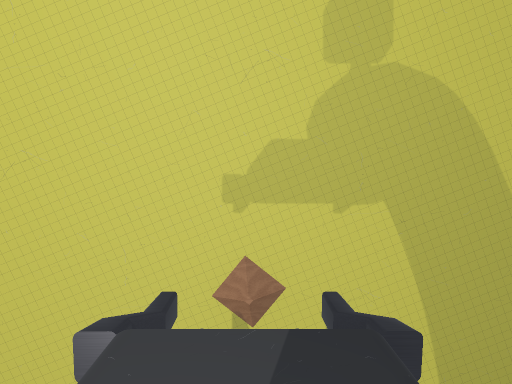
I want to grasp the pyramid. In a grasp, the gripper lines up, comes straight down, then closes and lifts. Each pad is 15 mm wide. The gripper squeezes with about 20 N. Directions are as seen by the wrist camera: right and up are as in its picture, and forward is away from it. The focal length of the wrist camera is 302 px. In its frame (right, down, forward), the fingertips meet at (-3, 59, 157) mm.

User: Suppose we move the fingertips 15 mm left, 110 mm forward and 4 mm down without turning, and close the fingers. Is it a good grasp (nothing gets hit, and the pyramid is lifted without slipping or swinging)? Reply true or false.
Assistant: false

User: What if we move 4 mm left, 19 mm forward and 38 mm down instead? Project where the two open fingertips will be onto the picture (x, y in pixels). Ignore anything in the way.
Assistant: (179, 357) and (308, 357)

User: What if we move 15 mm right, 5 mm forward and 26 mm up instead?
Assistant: (208, 252) and (348, 253)

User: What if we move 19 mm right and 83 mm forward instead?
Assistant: (228, 265) and (322, 266)

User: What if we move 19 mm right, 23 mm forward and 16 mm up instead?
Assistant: (219, 262) and (345, 263)
